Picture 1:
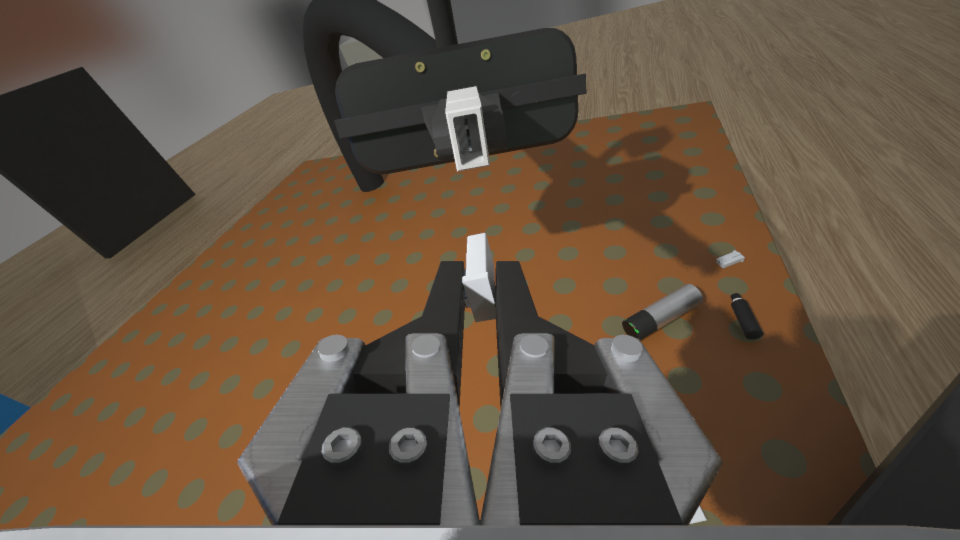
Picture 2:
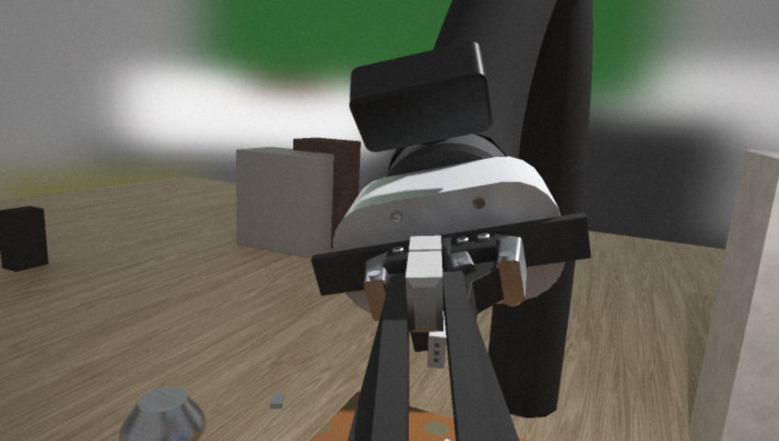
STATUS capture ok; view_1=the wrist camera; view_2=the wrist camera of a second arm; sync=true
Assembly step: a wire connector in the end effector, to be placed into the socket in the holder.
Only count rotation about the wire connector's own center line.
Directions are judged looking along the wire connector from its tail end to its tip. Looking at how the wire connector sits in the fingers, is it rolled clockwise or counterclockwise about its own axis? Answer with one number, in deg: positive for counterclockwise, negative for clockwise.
13

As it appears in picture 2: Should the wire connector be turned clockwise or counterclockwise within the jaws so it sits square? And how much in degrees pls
Counterclockwise, 13 degrees

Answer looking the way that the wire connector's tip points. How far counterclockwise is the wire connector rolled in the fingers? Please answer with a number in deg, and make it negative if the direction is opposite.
13

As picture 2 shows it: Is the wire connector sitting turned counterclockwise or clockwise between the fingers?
Clockwise
